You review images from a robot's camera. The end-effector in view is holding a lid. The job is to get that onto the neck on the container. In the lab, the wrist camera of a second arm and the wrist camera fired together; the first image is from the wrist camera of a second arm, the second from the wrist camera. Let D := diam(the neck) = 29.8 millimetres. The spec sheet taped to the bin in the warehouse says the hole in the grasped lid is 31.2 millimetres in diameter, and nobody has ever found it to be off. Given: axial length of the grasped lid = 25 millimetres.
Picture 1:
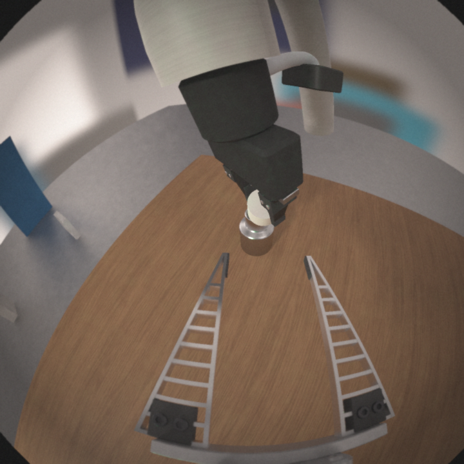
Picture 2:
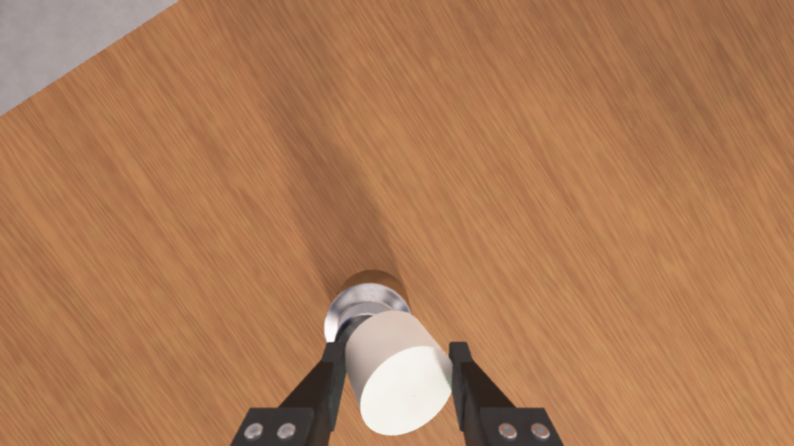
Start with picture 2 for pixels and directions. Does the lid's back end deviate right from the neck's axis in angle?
Yes
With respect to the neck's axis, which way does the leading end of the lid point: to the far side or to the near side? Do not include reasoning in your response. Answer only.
Near side
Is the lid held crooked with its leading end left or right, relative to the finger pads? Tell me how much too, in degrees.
22° left
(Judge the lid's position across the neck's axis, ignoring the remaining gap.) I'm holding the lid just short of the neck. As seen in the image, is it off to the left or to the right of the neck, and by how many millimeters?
To the right, 8 mm
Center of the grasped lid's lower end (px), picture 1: (262, 211)
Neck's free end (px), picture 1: (257, 212)
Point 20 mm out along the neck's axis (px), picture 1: (257, 200)
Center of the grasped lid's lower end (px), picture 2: (385, 348)
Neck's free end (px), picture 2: (366, 347)
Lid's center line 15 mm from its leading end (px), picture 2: (399, 373)
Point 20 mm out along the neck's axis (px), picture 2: (363, 368)
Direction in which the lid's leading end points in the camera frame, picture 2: [-0.37, -0.26, 0.89]
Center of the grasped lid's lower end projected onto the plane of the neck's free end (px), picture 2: (385, 341)
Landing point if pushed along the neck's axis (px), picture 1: (262, 216)
